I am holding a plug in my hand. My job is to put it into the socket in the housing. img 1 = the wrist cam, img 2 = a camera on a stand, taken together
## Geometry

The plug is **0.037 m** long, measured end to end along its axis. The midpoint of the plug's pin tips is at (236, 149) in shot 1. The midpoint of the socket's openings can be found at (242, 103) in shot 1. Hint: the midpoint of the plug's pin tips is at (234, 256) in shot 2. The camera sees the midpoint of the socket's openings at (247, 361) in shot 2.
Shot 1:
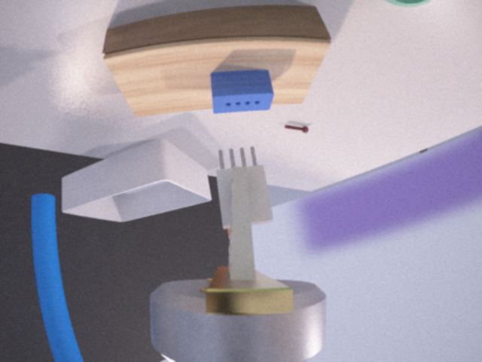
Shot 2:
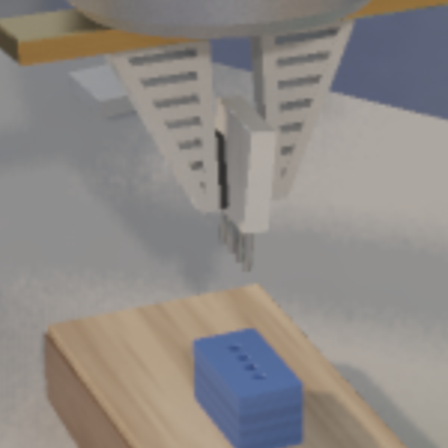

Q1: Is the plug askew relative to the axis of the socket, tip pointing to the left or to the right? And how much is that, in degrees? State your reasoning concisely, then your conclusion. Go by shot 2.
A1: Tip at (234, 256)
30 mm back along its center line: (244, 140)
If it were straight, that would be at (231, 140)
The difference has a component of 12.7 px to the right
At about 4.4 px/mm, that's 12.7 / 4.4 = 2.9 mm
Its tail end leans asin(2.9 / 30) = 6° that way, so its tip points to the left
Answer: 6 degrees left
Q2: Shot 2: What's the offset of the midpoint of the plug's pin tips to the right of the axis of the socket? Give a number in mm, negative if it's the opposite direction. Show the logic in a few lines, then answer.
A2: Tip at (234, 256), socket at (247, 361)
Gap along the axis ≈ 25.5 mm
Pushed straight in, it lands at (237, 350)
Its miss has a component of 9.6 px to the left
Scale that way ≈ 4.24 px/mm
Offset = 9.6 / 4.24 = 2.3 mm
Answer: -2.3
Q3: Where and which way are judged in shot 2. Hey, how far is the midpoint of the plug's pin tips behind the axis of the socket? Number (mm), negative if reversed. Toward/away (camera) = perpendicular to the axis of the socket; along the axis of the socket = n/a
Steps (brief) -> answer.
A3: Shot 2: tip at (234, 256), socket at (247, 361)
Shot 1: tip at (236, 149), socket at (242, 103)
Let g be the gap along the axis, d the offset away from shot 2's camera, and s the offset to the right in shot 2
s ≈ -2.3 mm
In shot 2 it looks 25.1 mm out along the axis: 0.87 g + 0.49 d = 25.1
In shot 1 it looks -6.2 mm across the axis (right is positive): -0.87 d + 0.49 s = -6.2
Solving: g = 25.6 mm, d = 5.8 mm
Answer: 5.8
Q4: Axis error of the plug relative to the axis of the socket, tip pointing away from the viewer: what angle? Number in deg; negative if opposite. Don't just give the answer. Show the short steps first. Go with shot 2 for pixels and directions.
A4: Tip at (234, 256)
30 mm back along its center line: (244, 140)
If it were straight, that would be at (231, 140)
The difference has a component of 0.9 px away from the viewer
At about 1.77 px/mm, that's 0.9 / 1.77 = 0.5 mm
Its tail end leans asin(0.5 / 30) = 1° that way, so its tip points toward the viewer
Answer: -1
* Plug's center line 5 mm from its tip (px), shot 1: (237, 158)
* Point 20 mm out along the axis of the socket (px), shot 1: (247, 137)
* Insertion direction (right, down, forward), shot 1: [-0.12, -0.95, 0.28]
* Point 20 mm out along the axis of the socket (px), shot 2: (245, 287)
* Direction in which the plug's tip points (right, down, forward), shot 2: [-0.16, 0.89, 0.43]
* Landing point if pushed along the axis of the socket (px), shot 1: (230, 104)
